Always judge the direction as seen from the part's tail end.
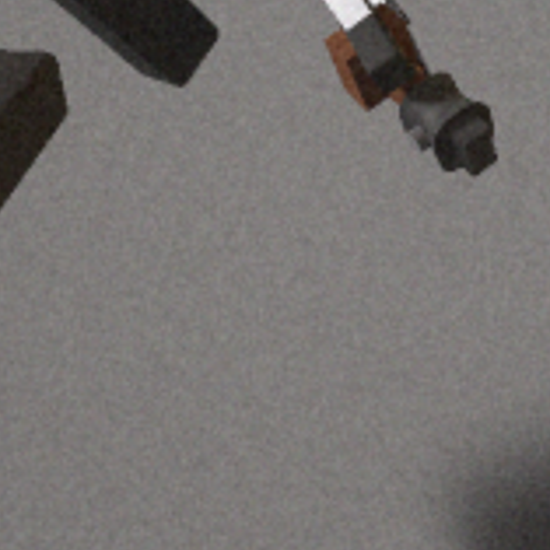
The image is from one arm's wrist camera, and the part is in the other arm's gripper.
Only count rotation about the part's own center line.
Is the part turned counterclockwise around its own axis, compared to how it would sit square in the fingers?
yes
